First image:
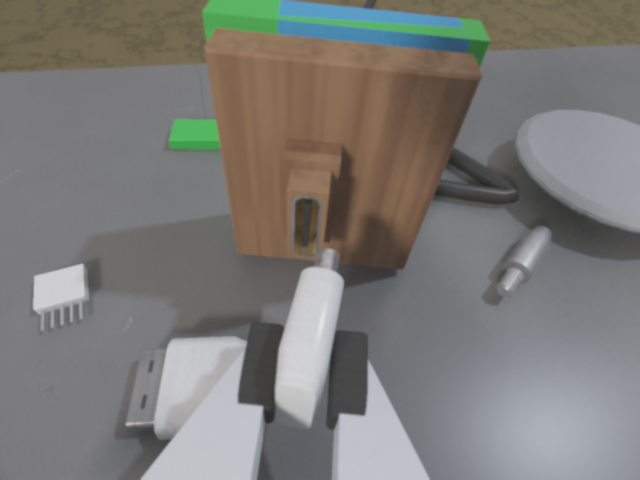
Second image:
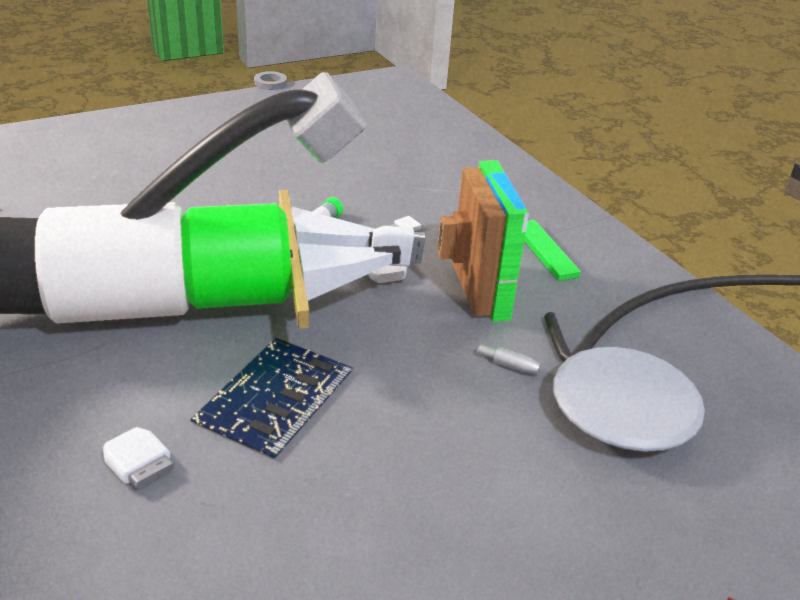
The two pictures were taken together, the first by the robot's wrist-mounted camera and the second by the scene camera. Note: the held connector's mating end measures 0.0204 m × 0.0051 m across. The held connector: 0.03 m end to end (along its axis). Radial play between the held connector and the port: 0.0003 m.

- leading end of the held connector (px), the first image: (325, 277)
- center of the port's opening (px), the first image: (305, 229)
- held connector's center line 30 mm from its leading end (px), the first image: (294, 406)
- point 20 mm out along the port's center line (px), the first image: (296, 299)
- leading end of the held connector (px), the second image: (423, 248)
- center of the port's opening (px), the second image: (440, 238)
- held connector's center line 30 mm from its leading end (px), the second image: (373, 245)
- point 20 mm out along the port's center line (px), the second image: (407, 239)
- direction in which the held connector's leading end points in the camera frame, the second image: [0.99, 0.06, 0.12]
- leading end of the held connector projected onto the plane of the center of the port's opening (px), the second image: (442, 247)
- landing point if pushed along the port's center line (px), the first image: (328, 238)
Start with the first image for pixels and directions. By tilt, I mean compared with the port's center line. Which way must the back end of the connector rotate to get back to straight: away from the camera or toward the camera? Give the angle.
Away from the camera, 4°
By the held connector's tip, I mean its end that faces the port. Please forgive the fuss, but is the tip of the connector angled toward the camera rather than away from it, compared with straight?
No
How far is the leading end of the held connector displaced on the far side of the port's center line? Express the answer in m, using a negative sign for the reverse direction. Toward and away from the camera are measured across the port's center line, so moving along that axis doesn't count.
0.0028
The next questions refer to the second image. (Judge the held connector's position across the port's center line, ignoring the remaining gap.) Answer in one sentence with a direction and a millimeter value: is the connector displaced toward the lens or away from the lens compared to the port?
It is displaced 3.3 mm toward the lens.
